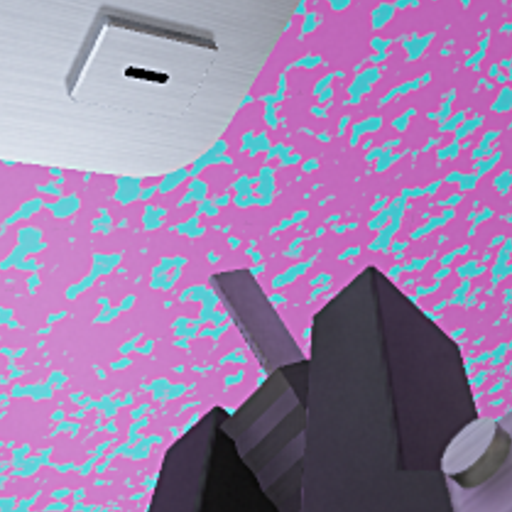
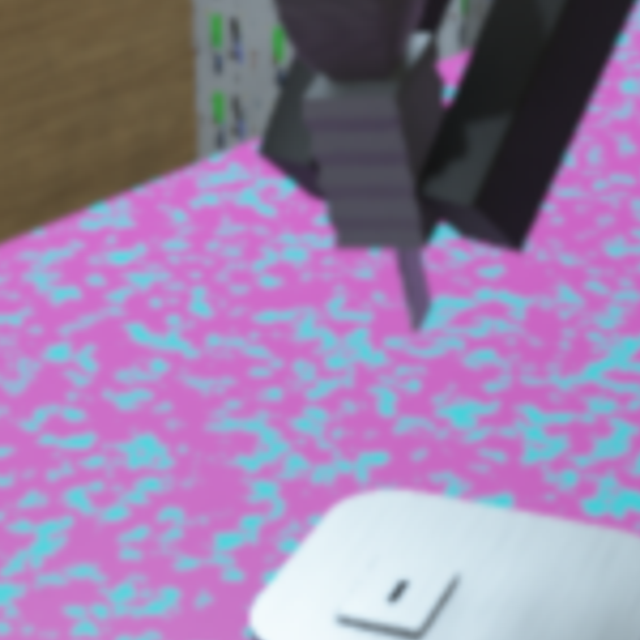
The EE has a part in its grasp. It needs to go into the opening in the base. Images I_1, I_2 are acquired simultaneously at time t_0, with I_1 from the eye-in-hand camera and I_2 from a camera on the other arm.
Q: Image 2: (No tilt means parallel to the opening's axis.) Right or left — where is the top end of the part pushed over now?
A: It is pushed over to the left.
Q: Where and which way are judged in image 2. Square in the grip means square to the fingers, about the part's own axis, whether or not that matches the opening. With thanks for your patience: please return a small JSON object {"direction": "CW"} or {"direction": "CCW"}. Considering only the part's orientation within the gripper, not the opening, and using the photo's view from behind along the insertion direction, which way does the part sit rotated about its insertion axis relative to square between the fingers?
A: {"direction": "CCW"}
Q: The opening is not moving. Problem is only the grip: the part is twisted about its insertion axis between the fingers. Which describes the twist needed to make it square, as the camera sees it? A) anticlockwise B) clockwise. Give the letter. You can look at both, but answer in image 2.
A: B
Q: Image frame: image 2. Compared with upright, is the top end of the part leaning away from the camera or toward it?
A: toward
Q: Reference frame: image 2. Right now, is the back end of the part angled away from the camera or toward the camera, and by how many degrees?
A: Toward the camera, 10 degrees
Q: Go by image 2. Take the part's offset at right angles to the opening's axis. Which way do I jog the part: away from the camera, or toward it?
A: toward
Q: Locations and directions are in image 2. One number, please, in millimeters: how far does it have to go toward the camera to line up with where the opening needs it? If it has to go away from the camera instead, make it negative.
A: +5.6 mm
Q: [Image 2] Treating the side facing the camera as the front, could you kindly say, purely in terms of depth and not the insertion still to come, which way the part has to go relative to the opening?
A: Toward the front
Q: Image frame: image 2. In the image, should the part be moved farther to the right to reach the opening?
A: No
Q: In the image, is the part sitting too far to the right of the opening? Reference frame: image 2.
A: Yes
